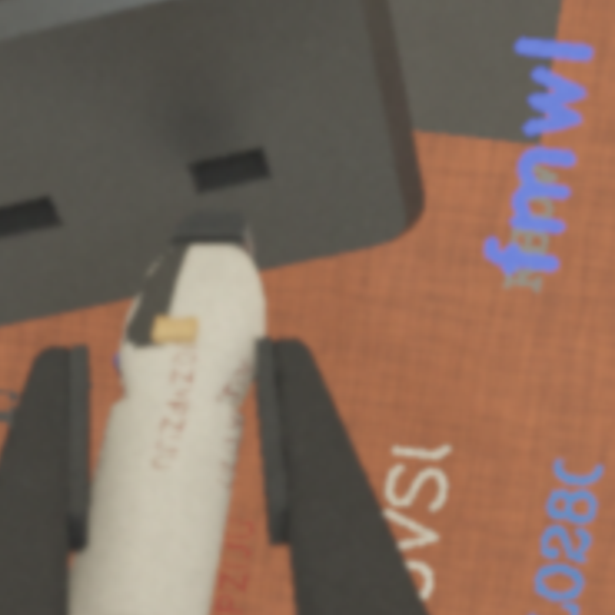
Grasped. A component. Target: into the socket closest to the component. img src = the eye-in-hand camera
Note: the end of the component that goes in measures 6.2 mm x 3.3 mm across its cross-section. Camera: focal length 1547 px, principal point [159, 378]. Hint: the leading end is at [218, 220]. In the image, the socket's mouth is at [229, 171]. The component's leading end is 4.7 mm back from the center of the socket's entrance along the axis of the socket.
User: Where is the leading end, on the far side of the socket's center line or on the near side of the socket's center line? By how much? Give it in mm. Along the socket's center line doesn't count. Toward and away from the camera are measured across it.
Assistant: 1.1 mm to the far side
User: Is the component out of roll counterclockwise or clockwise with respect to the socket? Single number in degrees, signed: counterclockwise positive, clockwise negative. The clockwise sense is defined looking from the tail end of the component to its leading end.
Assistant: -2
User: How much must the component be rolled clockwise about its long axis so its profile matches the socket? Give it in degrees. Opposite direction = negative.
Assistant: -2
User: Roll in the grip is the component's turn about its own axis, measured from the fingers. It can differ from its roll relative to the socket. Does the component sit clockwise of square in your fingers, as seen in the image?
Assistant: No
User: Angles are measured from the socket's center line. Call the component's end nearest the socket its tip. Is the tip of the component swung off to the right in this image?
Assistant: Yes.
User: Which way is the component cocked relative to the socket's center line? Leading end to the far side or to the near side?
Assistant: near side
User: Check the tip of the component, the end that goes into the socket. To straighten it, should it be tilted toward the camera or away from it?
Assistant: Away from it
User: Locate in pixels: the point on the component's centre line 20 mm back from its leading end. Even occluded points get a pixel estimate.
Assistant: [178, 407]
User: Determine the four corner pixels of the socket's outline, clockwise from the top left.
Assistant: [188, 164], [261, 148], [270, 177], [198, 193]
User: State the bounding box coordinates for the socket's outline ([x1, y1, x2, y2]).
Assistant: [188, 148, 270, 193]
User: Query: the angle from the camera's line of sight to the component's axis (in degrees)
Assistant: 48
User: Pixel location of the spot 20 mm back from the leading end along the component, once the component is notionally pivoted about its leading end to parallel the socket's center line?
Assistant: [234, 400]
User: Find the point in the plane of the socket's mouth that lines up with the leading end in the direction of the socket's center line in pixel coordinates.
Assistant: [215, 182]
